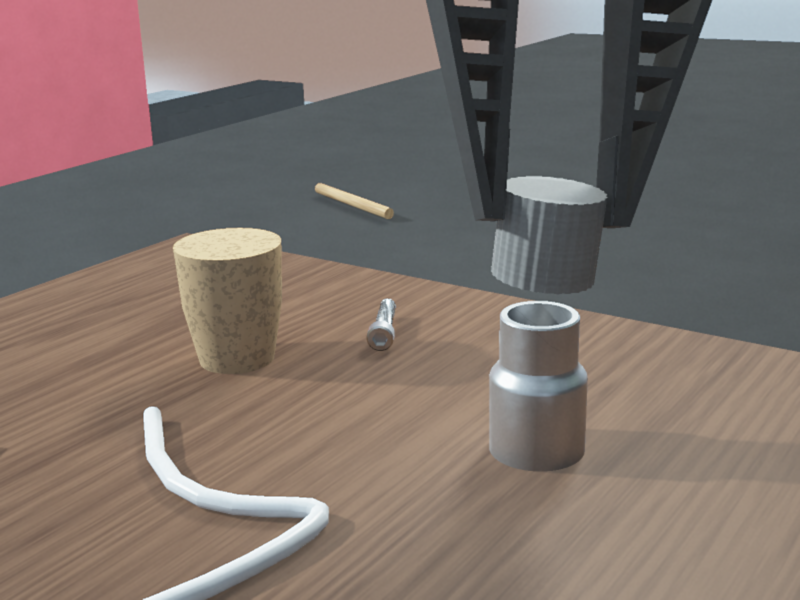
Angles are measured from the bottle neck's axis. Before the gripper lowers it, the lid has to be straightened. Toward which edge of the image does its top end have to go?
Left

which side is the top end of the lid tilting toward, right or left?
right

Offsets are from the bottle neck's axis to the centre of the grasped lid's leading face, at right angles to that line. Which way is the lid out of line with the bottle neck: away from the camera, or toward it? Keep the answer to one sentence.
It is out of line toward the camera.

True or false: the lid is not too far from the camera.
True
